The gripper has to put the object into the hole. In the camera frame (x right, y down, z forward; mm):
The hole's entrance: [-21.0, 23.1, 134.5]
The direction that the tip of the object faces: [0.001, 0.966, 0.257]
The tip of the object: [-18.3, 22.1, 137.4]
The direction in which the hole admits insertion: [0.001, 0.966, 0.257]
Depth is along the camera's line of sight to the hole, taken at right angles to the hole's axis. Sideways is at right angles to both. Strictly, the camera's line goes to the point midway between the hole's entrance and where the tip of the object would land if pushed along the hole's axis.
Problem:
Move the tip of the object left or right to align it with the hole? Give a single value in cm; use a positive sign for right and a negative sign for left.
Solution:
-0.3
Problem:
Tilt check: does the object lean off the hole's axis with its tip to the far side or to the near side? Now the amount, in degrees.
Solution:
0°
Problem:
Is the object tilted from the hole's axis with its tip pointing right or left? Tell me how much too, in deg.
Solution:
0°
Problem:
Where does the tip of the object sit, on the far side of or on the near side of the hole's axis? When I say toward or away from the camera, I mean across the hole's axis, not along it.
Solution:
Far side
